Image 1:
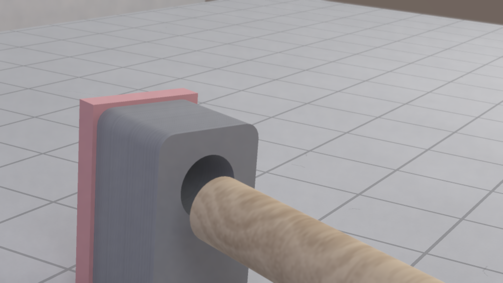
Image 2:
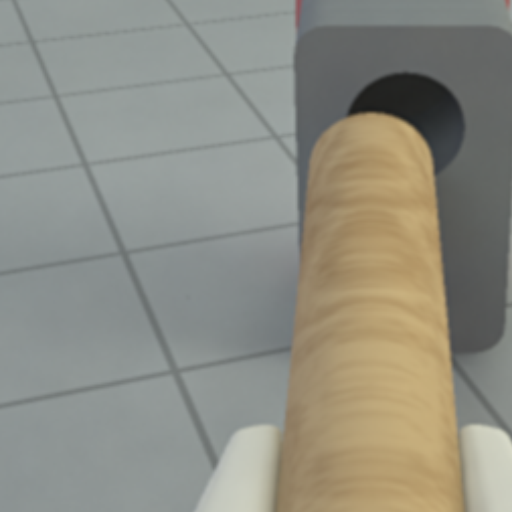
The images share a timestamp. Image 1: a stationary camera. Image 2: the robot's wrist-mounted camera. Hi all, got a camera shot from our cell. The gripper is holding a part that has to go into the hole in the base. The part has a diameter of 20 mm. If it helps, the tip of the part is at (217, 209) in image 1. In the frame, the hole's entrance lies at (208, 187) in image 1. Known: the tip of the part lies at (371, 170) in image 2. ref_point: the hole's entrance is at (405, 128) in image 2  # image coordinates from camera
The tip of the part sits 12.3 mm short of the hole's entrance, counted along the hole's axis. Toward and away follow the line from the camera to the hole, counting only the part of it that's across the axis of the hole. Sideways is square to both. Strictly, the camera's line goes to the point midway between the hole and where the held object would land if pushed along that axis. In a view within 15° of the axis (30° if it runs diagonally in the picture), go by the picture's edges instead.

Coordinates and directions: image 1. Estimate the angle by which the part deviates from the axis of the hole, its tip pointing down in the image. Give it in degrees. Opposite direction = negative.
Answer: -1

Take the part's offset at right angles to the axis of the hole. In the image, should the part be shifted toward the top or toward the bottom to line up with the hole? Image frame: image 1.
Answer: Toward the top

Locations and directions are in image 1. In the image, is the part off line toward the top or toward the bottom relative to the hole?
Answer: Toward the bottom

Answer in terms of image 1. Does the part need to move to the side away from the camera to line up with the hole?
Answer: Yes
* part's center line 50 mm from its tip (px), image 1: (340, 275)
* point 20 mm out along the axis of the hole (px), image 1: (250, 207)
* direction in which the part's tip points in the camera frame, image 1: [-0.64, -0.28, 0.72]
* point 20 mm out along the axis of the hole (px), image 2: (408, 178)
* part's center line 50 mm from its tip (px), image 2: (370, 343)
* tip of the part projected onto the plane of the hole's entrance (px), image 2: (371, 140)
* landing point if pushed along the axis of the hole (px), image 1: (192, 196)
